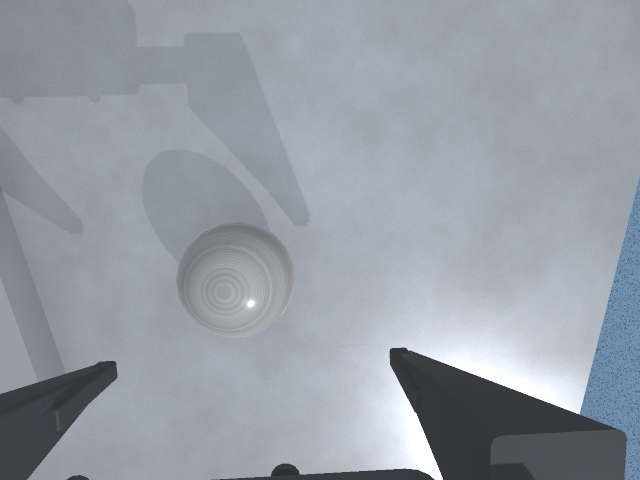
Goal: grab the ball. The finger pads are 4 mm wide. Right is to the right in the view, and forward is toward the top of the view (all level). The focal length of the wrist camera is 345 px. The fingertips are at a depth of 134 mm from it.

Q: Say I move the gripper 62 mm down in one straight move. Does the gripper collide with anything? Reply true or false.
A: true

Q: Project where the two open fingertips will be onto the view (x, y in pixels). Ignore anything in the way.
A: [177, 317] and [363, 309]

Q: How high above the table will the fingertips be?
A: -7 mm
